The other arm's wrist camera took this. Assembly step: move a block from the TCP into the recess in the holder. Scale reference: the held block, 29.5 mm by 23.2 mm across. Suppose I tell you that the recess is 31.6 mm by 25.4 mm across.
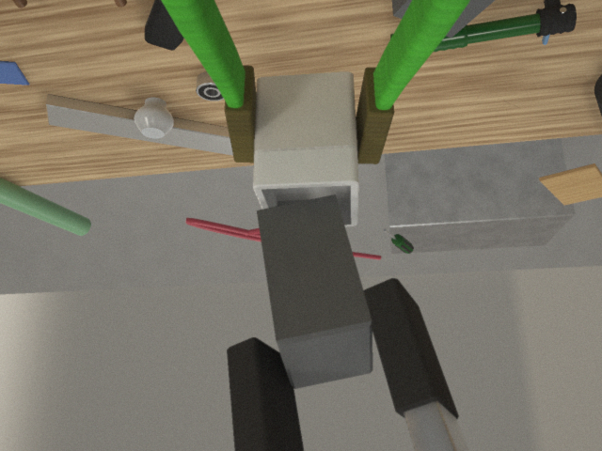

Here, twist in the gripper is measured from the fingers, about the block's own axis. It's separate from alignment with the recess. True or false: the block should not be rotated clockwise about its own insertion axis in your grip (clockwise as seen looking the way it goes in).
True
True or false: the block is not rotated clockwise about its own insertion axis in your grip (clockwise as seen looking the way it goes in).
False
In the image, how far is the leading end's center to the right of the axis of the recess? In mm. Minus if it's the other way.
-2.7
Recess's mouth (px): [309, 208]
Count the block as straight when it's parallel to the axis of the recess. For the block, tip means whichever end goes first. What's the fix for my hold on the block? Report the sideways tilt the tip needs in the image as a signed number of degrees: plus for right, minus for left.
10°
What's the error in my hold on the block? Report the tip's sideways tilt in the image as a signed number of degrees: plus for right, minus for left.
-10°
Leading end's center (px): [301, 231]
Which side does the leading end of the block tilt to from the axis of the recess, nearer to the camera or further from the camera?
Further
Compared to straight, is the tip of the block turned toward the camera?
No
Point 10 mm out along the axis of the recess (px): [310, 238]
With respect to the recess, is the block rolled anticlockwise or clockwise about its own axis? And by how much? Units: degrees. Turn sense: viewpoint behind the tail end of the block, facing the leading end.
1 degree clockwise
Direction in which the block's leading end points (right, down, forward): [-0.17, -0.76, 0.63]
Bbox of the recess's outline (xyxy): [260, 185, 351, 227]
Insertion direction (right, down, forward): [0.00, -0.94, 0.35]
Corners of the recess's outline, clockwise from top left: [260, 189], [350, 185], [351, 224], [276, 227]
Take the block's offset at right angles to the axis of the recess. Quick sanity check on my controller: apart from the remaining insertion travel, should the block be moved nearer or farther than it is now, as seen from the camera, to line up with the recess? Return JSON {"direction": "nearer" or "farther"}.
{"direction": "nearer"}
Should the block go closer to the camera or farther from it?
Closer
